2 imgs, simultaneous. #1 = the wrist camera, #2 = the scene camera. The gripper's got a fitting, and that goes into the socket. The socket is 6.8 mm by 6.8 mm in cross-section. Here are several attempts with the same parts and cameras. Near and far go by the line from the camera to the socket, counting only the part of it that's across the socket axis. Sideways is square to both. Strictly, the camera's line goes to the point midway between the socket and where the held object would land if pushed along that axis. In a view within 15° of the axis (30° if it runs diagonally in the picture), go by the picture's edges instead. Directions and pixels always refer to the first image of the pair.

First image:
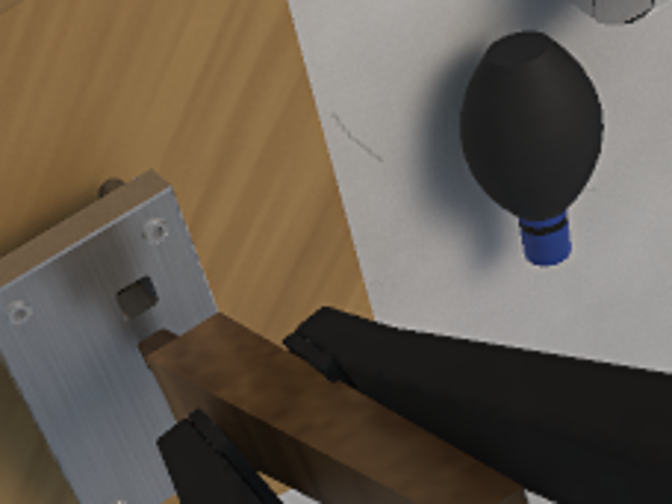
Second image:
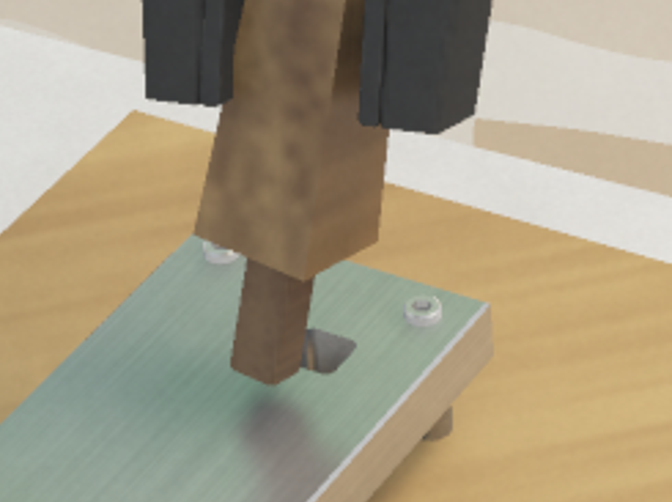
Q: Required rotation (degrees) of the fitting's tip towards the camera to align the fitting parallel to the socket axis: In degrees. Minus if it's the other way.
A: 14.3
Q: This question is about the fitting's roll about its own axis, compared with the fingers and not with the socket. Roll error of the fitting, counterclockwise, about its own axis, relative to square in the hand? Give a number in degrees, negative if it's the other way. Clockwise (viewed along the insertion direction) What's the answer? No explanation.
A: -13.0
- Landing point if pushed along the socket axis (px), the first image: (147, 339)
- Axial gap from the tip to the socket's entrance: 3 mm

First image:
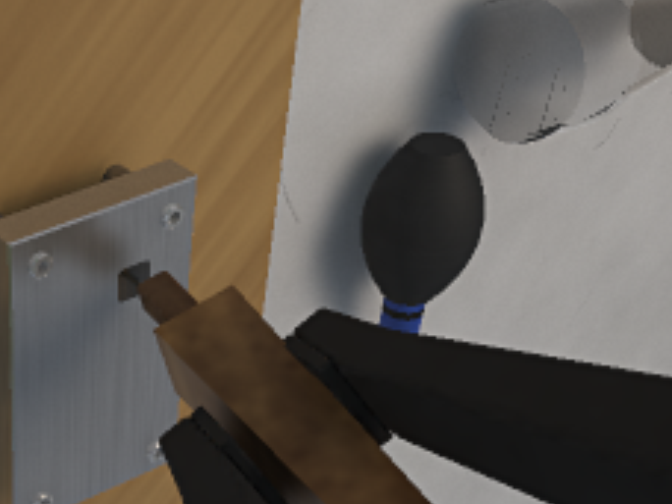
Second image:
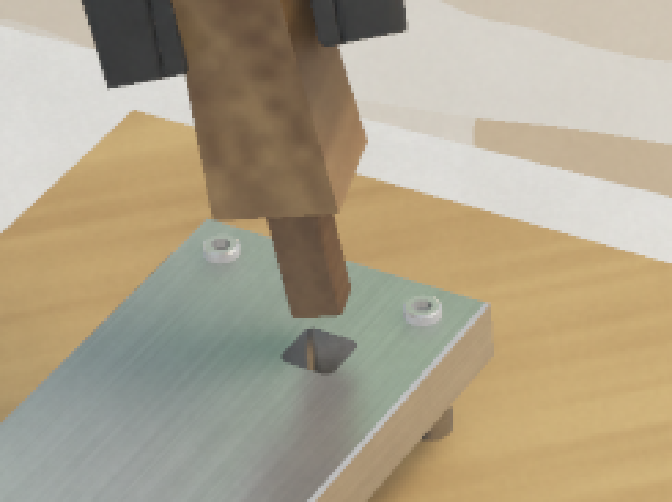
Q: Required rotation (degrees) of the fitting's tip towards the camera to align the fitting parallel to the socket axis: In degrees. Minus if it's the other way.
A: 6.6
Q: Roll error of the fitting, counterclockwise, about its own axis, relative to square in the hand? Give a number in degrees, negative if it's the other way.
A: -13.9
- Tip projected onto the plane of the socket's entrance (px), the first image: (134, 274)
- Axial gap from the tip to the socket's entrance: 6 mm
